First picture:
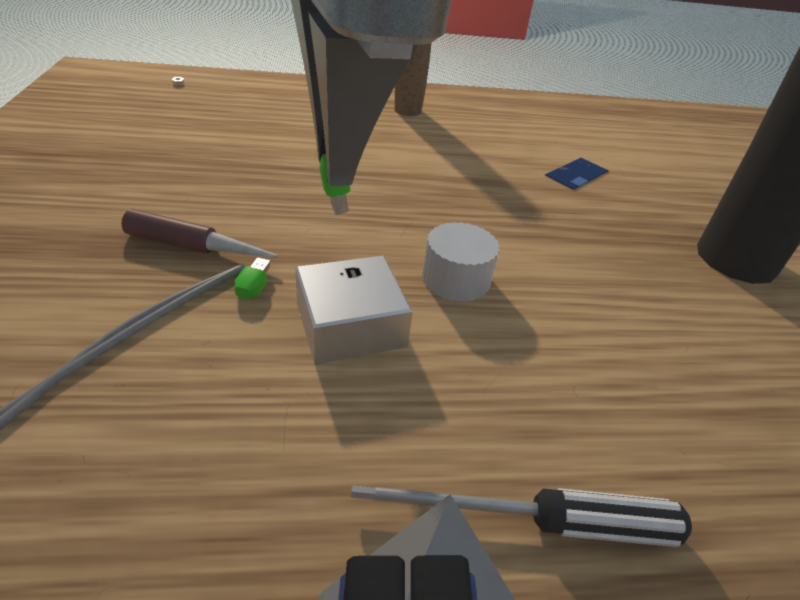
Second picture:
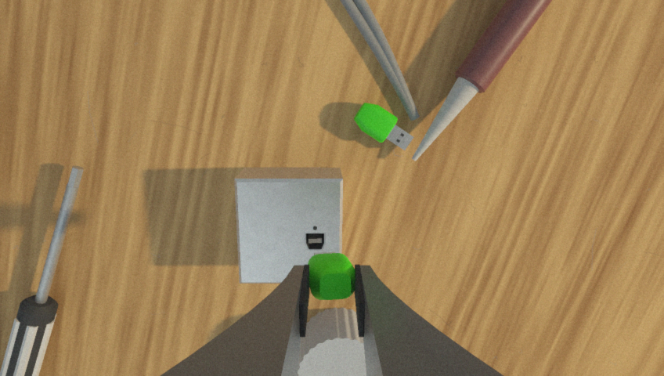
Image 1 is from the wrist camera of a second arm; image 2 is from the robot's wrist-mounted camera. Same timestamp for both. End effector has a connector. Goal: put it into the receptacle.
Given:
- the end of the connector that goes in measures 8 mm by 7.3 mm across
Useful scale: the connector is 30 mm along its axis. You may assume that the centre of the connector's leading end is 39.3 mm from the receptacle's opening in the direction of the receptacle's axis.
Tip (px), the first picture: (340, 210)
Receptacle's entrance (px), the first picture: (353, 272)
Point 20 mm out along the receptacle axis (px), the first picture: (354, 243)
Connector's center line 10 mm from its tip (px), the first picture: (337, 193)
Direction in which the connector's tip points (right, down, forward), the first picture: [0.08, 0.78, 0.62]
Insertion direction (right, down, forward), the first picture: [-0.10, 0.75, 0.65]
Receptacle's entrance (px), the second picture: (315, 241)
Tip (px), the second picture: (324, 261)
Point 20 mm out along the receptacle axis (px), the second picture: (314, 258)
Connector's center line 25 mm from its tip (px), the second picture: (333, 281)
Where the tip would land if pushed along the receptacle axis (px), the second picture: (323, 227)
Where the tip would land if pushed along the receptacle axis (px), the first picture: (339, 269)
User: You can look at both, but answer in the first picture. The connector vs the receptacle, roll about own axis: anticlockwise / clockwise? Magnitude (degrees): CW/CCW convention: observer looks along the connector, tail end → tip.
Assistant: Anticlockwise, 1 degree
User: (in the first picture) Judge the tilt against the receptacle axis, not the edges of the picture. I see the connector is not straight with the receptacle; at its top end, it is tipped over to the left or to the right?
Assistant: It is tipped to the left.
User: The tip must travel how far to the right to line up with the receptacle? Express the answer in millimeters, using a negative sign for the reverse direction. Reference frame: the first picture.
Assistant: 8
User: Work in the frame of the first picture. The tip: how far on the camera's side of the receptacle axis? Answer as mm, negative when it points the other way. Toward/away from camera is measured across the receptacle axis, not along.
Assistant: -2
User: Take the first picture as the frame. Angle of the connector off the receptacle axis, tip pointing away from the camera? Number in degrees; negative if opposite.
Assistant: -3
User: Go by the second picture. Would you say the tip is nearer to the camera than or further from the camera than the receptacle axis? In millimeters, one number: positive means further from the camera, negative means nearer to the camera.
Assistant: -7
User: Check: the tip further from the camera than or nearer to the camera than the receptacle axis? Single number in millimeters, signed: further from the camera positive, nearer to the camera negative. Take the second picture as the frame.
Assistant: -7
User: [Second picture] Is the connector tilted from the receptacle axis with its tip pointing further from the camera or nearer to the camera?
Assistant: Further
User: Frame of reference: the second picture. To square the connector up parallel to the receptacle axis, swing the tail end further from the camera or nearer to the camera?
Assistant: Further
